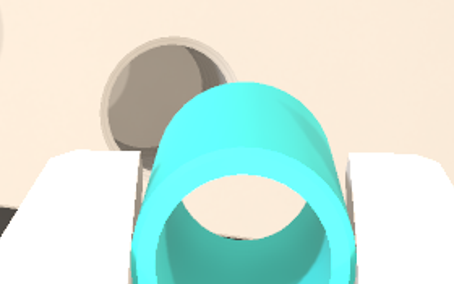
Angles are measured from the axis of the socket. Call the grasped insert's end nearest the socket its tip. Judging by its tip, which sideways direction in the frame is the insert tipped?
Right
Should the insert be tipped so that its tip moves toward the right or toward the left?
Its tip should move toward the left.
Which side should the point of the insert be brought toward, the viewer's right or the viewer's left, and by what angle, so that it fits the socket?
The viewer's left, 14°
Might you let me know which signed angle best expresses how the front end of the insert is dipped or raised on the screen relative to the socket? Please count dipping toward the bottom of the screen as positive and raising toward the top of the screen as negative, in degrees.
-5°
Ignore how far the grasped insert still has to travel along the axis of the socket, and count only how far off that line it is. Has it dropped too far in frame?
No
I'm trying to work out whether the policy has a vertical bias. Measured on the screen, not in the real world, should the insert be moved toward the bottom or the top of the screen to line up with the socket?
Bottom
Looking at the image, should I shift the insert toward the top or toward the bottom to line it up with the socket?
Shift it toward the bottom of the image.
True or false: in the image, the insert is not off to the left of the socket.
False
